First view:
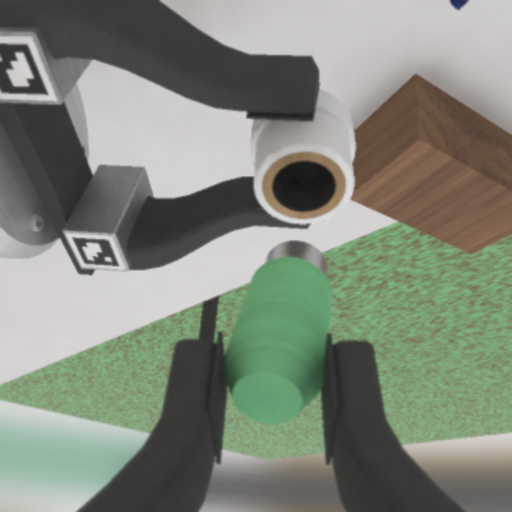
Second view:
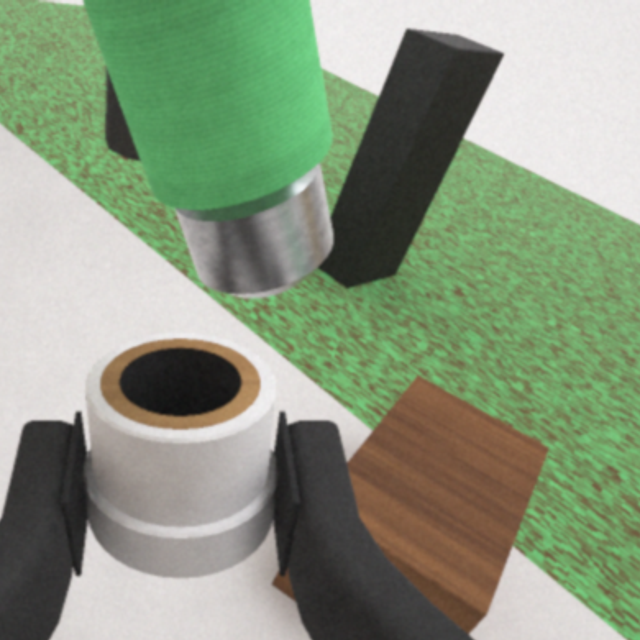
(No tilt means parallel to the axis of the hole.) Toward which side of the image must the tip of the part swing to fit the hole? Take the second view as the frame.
Left
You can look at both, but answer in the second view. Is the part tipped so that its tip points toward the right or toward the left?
Its tip points toward the right.
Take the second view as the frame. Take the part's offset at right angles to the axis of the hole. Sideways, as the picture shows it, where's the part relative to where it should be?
Too far right
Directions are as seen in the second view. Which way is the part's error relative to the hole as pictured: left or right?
Right
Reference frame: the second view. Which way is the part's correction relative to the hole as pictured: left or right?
Left
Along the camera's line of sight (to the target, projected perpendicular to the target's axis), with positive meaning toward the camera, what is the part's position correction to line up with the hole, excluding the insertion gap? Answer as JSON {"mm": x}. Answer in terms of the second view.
{"mm": -1.6}
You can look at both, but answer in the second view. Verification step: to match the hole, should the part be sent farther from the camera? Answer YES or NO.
YES
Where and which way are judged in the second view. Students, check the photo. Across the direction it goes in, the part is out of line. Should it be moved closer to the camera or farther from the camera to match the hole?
Farther
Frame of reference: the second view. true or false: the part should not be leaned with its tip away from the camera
true
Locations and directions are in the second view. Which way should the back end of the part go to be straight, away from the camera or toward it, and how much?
Away from the camera, 8 degrees.
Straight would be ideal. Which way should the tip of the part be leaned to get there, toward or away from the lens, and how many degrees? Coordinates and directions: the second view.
Toward the lens, 8°
